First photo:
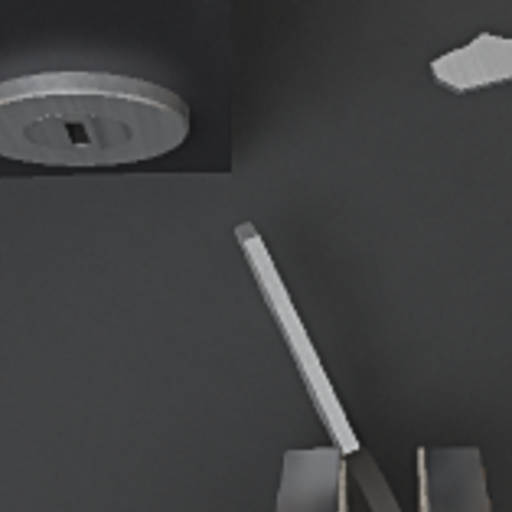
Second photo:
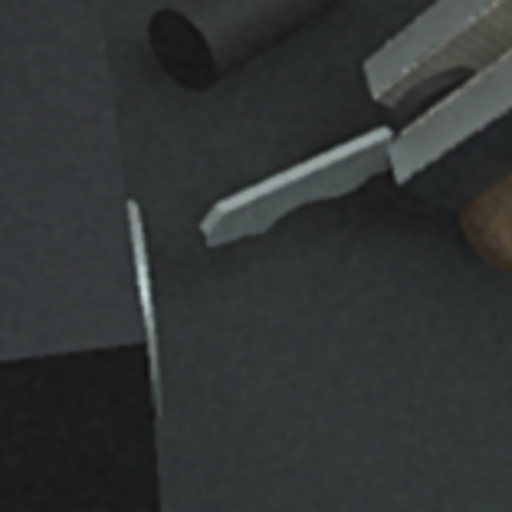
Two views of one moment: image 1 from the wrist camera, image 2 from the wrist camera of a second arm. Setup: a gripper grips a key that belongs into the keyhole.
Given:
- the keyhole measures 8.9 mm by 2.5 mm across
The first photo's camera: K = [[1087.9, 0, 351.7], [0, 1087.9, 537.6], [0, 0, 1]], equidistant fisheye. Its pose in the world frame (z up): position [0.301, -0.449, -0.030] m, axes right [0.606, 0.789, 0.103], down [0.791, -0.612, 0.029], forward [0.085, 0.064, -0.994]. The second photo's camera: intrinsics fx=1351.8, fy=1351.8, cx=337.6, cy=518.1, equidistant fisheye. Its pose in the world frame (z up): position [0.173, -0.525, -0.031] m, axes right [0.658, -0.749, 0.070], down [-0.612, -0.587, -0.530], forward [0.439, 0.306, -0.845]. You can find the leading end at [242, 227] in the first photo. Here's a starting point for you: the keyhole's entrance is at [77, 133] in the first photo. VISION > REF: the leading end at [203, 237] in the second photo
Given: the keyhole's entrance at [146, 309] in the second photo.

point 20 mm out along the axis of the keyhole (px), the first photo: [72, 281]
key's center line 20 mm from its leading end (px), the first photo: [304, 357]
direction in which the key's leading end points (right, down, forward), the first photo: [-0.42, -0.90, -0.05]
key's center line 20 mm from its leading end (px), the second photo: [313, 184]
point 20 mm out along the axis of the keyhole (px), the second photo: [296, 291]
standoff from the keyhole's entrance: 11 mm
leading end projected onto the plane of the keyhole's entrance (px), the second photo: [132, 245]
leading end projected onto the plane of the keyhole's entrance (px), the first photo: [243, 154]

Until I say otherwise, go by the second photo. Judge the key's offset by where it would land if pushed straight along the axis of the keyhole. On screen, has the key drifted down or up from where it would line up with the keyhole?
Up

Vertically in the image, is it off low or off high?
High

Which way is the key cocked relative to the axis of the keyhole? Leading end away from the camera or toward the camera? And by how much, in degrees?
16.1 degrees toward

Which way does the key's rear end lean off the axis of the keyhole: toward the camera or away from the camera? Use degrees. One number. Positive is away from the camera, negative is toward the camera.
16.1

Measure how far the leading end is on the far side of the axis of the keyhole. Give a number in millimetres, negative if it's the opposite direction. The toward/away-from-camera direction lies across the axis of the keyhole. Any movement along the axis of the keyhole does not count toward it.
22

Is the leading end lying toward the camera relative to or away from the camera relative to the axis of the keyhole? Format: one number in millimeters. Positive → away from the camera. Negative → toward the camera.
22

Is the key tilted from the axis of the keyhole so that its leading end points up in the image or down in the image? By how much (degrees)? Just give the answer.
18.8 degrees down

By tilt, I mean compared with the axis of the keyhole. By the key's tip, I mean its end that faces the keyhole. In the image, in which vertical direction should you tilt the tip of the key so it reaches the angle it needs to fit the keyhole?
Up

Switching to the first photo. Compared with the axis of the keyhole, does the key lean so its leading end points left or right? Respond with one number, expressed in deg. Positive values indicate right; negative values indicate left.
-24.3
